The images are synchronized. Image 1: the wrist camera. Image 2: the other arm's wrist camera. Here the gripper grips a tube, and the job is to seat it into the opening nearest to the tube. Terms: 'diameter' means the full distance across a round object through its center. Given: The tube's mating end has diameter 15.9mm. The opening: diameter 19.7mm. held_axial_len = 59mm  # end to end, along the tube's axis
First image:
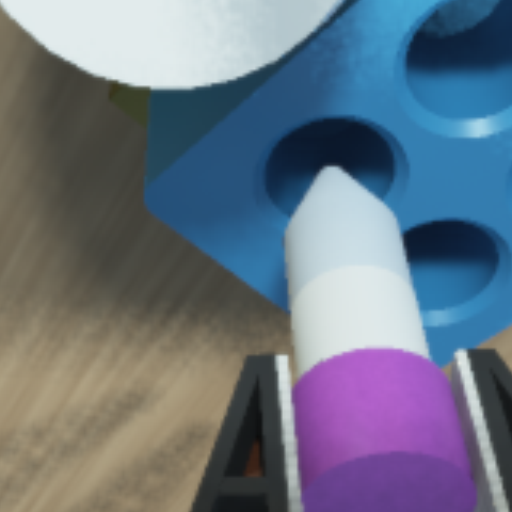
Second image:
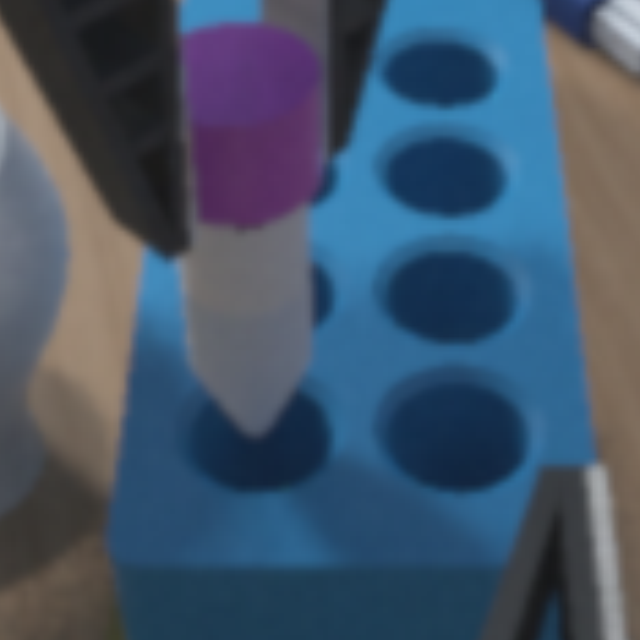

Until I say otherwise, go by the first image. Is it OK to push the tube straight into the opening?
Yes. It's lined up and straight, so guide it straight in.
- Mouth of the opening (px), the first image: (330, 181)
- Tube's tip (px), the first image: (331, 177)
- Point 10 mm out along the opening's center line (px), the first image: (337, 224)
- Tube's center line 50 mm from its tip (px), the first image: (375, 442)
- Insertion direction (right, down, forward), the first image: [-0.02, -0.70, 0.72]
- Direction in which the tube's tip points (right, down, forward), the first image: [-0.02, -0.70, 0.72]
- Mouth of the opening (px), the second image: (260, 427)
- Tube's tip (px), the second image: (255, 423)
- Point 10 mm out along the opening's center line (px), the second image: (256, 377)
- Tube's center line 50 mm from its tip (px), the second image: (236, 134)
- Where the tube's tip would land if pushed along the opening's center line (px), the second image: (255, 424)
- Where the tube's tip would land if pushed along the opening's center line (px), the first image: (330, 176)
